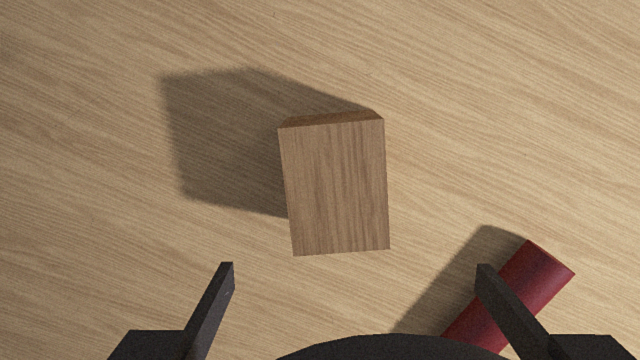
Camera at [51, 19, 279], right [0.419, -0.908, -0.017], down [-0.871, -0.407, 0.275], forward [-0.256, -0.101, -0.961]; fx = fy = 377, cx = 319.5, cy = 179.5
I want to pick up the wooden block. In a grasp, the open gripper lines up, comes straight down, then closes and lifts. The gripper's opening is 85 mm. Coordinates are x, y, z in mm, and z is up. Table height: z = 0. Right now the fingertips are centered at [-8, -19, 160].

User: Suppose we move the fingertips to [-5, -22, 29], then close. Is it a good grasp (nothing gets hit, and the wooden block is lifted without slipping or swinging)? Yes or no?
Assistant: Yes

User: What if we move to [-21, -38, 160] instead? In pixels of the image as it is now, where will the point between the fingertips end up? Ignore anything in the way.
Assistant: [383, 322]

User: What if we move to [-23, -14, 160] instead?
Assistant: [323, 303]
